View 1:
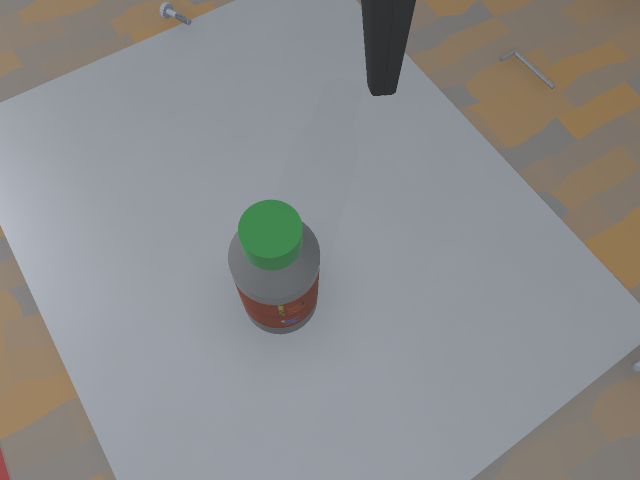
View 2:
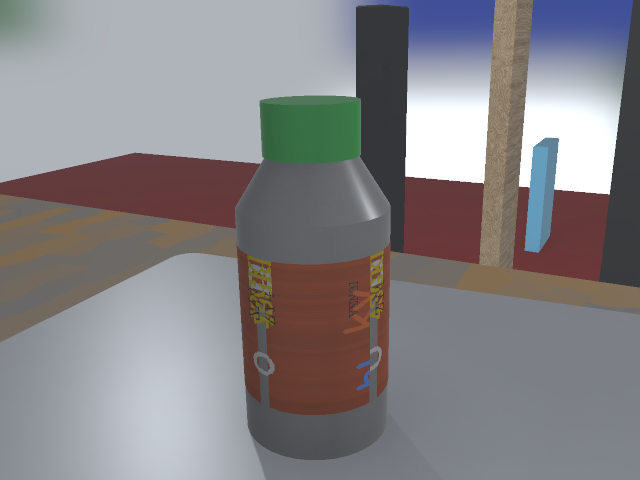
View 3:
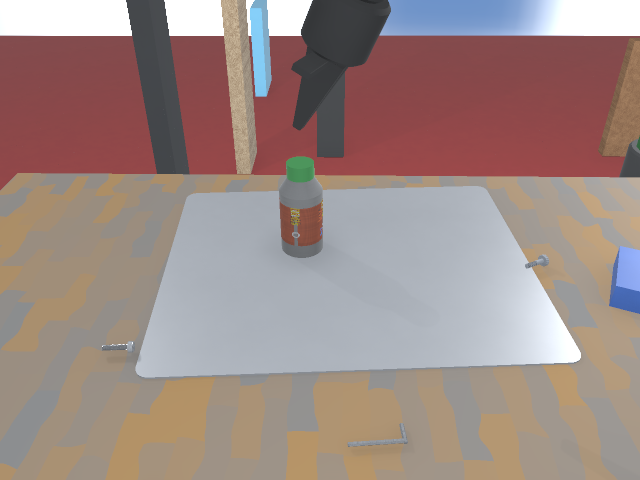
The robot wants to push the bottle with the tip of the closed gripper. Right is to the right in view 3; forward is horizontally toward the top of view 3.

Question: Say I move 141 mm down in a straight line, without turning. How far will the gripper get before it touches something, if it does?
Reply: All the way
